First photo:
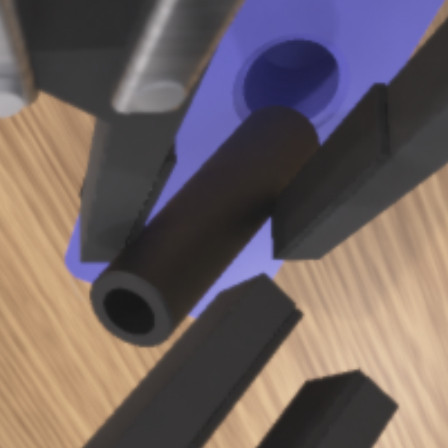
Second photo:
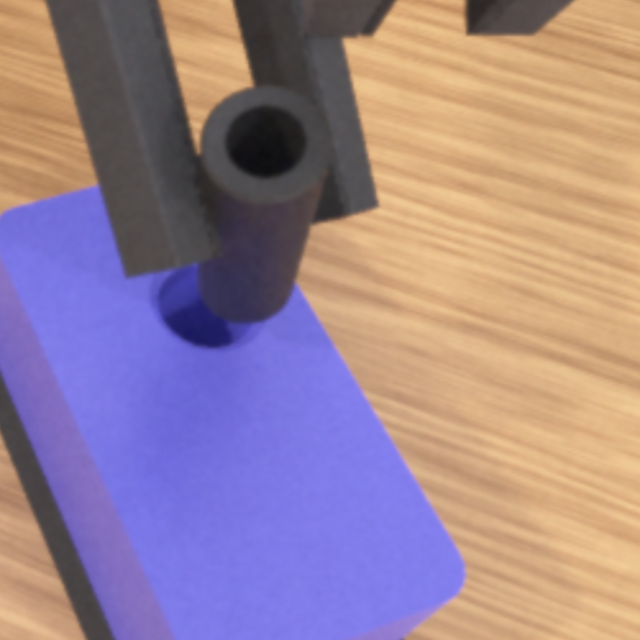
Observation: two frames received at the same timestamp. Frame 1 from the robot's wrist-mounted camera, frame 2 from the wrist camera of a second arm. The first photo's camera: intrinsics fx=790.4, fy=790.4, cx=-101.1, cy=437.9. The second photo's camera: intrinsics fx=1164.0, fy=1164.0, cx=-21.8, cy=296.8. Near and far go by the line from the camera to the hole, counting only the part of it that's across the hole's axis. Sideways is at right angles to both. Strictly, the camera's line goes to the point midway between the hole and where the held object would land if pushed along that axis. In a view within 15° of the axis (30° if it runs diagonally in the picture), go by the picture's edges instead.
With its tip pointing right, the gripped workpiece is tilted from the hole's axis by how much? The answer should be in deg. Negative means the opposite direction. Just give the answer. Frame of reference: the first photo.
20
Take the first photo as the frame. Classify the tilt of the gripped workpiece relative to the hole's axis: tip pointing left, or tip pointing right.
right
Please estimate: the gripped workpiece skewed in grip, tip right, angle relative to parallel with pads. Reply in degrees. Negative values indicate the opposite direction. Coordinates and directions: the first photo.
36
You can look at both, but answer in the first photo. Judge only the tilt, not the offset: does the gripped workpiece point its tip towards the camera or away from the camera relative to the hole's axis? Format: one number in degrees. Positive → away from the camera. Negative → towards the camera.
-4
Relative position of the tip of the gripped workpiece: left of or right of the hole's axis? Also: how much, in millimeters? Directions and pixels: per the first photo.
0 mm
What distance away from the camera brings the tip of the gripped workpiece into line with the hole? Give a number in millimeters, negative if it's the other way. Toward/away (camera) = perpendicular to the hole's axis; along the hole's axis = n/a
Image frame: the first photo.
-4
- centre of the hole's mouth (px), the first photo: [289, 88]
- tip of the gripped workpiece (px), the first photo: [277, 144]
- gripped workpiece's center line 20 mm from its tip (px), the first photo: [219, 209]
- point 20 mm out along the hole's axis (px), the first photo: [279, 145]
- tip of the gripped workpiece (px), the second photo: [245, 278]
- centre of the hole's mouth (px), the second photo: [208, 299]
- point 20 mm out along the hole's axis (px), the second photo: [241, 223]
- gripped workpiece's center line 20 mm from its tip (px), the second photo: [252, 230]
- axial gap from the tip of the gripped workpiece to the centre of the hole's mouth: 12 mm
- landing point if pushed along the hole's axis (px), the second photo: [226, 319]
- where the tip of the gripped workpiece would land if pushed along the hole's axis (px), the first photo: [283, 112]
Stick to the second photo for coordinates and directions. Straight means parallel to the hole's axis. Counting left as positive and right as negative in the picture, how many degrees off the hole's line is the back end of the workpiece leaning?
5°
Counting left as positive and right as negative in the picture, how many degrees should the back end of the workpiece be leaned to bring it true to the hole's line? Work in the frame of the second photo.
-5°
